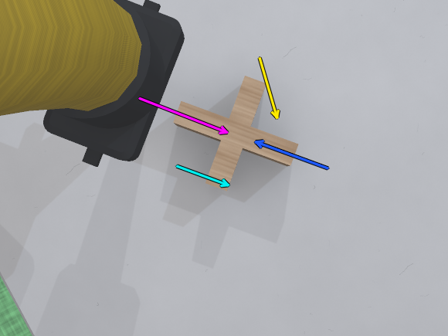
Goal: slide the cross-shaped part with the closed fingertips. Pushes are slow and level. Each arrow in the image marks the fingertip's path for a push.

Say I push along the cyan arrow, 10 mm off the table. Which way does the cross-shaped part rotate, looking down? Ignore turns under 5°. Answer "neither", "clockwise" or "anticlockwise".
anticlockwise
